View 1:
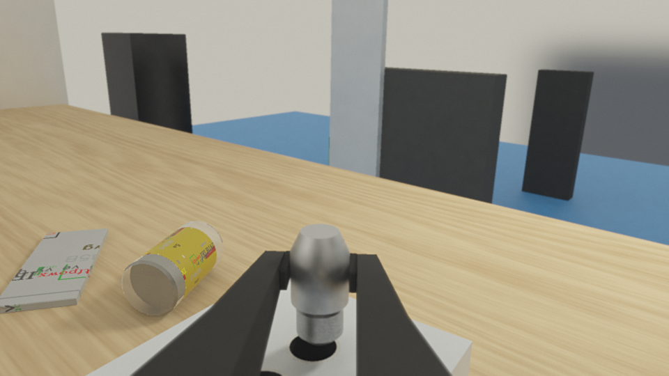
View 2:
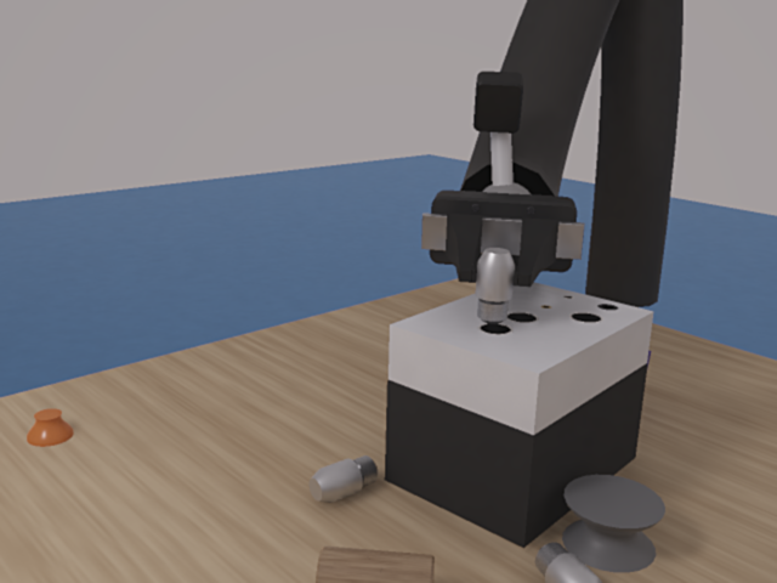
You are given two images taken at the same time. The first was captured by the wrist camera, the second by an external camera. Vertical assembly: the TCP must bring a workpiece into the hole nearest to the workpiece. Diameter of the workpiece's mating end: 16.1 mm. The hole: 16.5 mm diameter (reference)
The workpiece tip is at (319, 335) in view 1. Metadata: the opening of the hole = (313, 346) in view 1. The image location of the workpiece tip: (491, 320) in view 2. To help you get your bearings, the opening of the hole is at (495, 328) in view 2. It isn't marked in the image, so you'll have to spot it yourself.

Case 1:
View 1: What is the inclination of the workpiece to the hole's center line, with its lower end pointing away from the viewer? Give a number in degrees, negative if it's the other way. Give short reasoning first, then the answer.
Lower end at (319, 335)
30 mm back along its center line: (319, 255)
If it were straight, that would be at (320, 255)
The difference has a component of 0.2 px away from the viewer
At about 1.33 px/mm, that's 0.2 / 1.33 = 0.2 mm
Its top leans asin(0.2 / 30) = 0° that way
Final answer: 0
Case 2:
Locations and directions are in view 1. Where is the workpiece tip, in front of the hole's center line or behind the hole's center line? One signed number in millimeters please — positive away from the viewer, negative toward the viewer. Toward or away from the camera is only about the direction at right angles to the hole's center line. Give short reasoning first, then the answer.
View 1: lower end at (319, 335), hole at (313, 346)
View 2: lower end at (491, 320), hole at (495, 328)
Let g be the gap along the axis, d the offset away from view 1's camera, and s the offset to the right in view 1
s ≈ 2.3 mm
In view 1 it looks 3.6 mm out along the axis: 0.81 g + 0.58 d = 3.6
In view 2 it looks 4.4 mm out along the axis: 0.94 g - 0.34 d - 0.02 s = 4.4
Solving: g = 4.6 mm, d = -0.3 mm
Final answer: -0.3
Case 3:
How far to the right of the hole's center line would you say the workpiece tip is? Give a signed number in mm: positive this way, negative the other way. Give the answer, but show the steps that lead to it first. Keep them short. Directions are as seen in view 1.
Lower end at (319, 335), hole at (313, 346)
Gap along the axis ≈ 4.6 mm
Pushed straight in, it lands at (319, 346)
Its miss has a component of 6.6 px to the right
Scale that way ≈ 2.89 px/mm
Offset = 6.6 / 2.89 = 2.3 mm
Final answer: 2.3
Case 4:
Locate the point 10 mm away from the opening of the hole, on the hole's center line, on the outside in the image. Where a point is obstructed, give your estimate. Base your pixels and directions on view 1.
(313, 321)
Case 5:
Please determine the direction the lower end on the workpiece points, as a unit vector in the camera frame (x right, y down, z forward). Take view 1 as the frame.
[-0.01, 0.96, 0.28]
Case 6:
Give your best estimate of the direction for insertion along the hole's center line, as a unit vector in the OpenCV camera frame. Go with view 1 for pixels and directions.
[-0.02, 0.96, 0.29]
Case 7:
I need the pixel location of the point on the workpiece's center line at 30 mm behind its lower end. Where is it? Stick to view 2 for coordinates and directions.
(495, 266)
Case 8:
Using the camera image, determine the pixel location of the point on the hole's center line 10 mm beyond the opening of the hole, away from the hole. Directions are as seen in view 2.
(496, 311)
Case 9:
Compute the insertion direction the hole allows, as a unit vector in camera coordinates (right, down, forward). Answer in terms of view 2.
[-0.02, 0.95, 0.31]
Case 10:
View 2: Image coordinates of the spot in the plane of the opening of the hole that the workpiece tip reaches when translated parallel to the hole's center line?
(491, 328)
